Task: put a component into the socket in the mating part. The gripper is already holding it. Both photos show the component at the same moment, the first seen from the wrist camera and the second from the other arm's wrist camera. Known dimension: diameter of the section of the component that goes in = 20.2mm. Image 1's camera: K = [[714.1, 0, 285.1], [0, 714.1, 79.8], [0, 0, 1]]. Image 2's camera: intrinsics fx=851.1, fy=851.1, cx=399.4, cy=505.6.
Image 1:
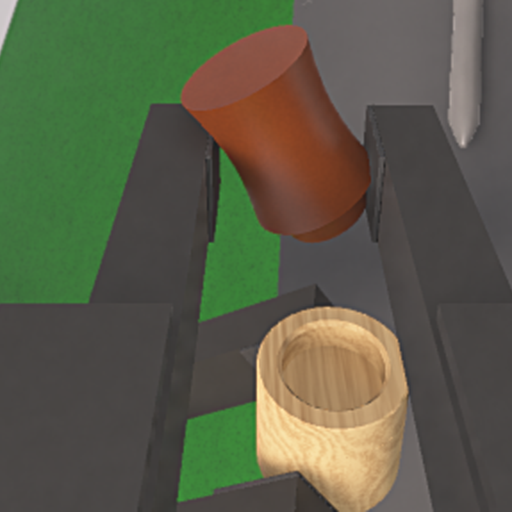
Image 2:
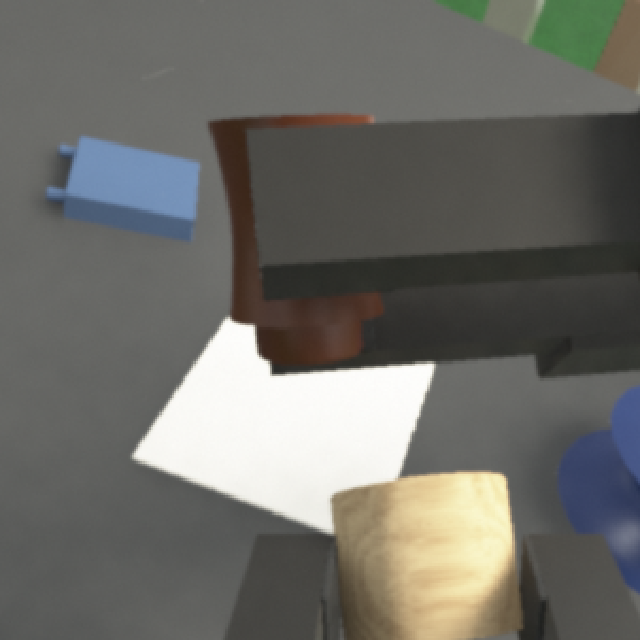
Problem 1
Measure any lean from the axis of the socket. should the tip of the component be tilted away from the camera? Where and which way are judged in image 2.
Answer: no
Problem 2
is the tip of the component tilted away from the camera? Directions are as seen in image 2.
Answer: yes
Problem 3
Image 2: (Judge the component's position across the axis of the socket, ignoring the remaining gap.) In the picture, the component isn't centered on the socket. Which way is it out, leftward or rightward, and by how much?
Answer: Leftward, 18 mm
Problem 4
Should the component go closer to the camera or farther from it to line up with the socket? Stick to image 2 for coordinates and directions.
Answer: Farther
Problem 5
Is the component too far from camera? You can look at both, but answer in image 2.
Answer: No
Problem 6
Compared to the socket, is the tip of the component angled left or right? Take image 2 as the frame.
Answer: Left.
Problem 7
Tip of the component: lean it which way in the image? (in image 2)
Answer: Right
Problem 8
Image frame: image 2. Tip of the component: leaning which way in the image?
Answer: Left
